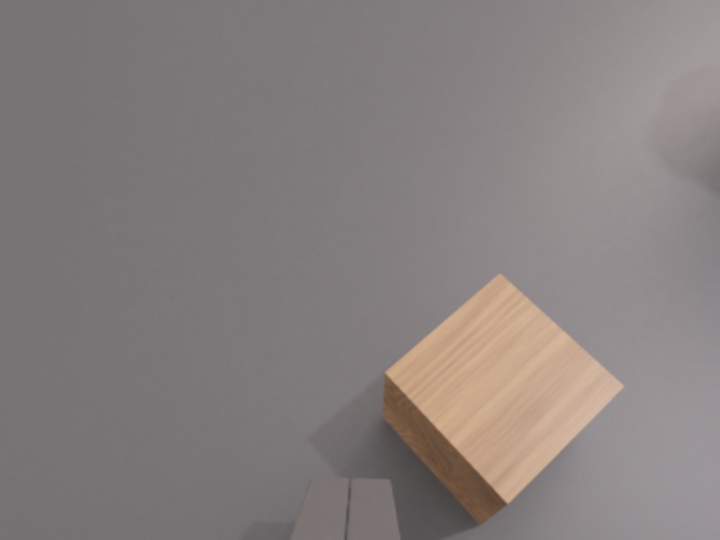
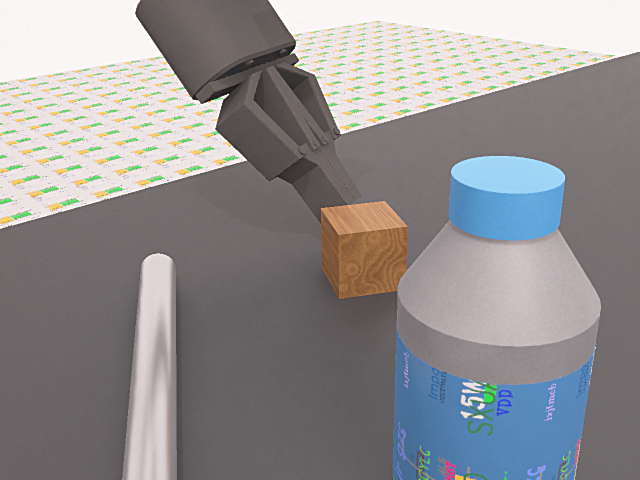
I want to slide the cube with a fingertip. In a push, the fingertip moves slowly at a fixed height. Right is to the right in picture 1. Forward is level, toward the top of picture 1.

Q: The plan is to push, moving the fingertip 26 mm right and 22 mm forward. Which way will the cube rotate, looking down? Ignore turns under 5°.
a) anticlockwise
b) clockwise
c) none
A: c
